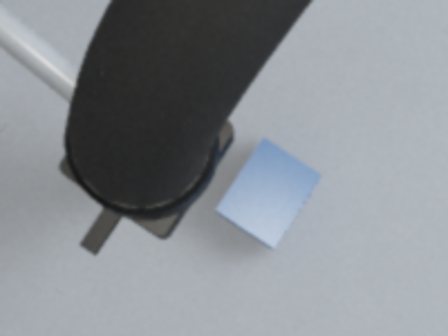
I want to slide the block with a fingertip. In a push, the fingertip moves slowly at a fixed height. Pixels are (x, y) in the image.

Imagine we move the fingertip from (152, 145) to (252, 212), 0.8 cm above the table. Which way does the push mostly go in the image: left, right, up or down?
right

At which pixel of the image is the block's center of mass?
(268, 194)

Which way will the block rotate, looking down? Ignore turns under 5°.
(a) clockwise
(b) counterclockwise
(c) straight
b
